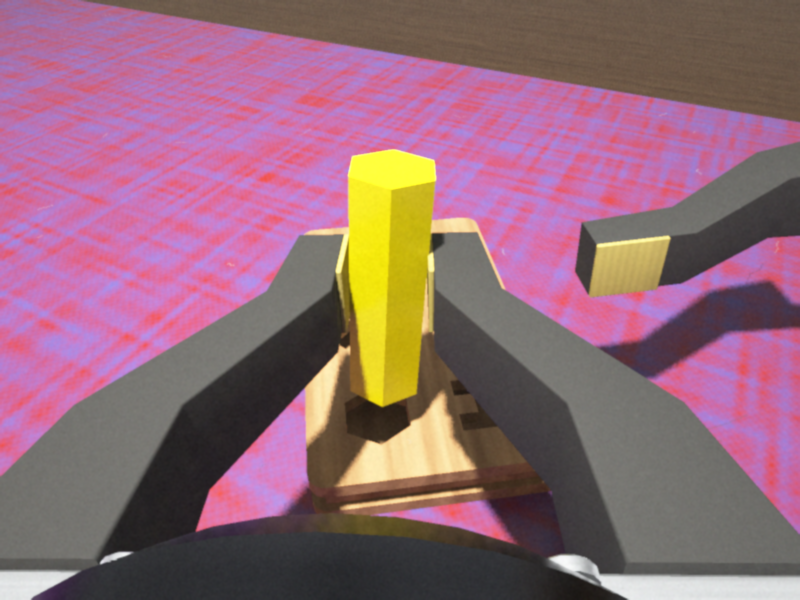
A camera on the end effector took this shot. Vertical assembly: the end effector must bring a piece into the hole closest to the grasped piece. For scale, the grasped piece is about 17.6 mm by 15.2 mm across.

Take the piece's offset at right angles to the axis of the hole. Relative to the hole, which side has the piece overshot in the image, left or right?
Right

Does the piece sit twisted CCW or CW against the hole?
It sits twisted 9° CW.

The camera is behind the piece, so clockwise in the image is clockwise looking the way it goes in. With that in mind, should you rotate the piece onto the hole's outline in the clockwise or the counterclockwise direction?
Rotate it in the counterclockwise direction.

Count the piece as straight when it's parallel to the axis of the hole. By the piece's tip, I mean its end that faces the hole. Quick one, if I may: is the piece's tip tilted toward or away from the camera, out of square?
Toward

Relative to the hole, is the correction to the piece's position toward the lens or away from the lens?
Toward the lens

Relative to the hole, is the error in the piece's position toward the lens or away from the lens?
Away from the lens

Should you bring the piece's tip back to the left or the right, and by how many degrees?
The right, 3°

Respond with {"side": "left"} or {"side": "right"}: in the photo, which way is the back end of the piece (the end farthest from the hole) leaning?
{"side": "right"}

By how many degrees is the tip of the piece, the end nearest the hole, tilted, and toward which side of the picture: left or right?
3° to the left
